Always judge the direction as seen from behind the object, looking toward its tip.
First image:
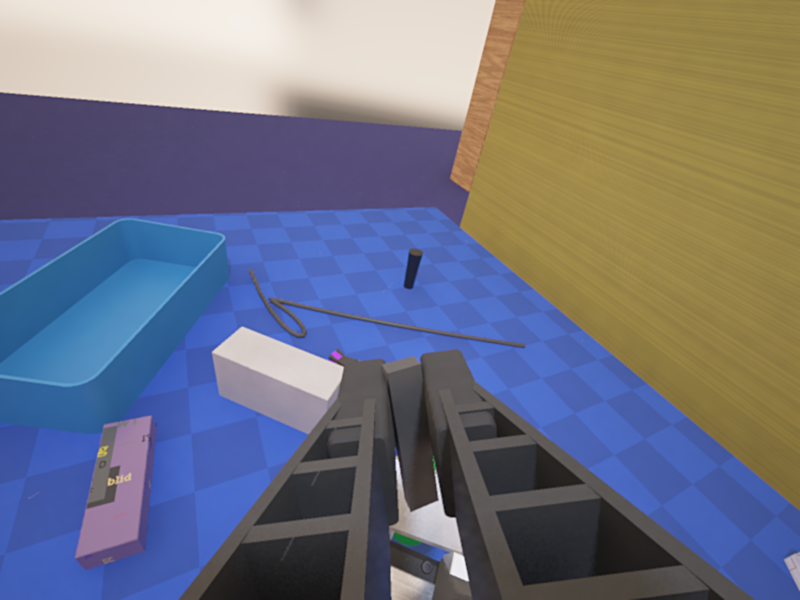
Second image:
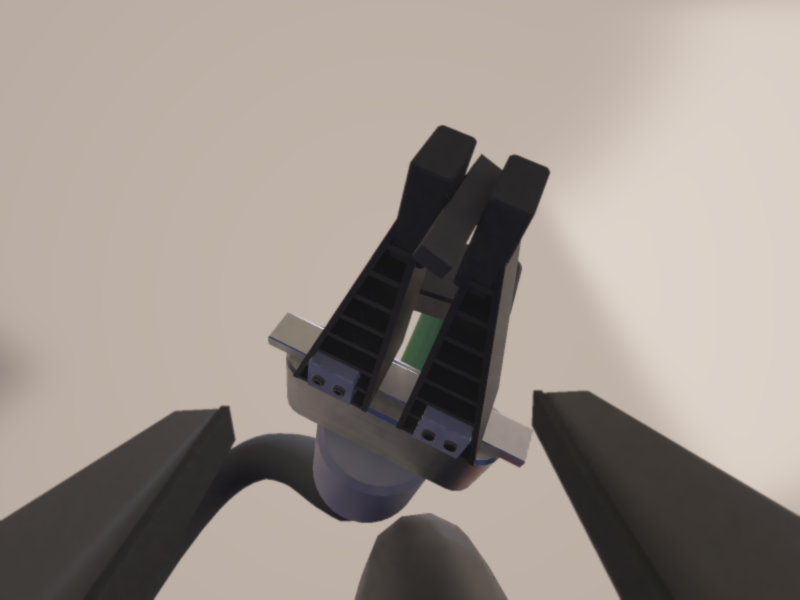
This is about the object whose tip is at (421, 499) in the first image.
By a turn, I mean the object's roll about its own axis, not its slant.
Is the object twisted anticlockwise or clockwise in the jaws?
anticlockwise
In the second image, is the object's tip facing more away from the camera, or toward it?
toward
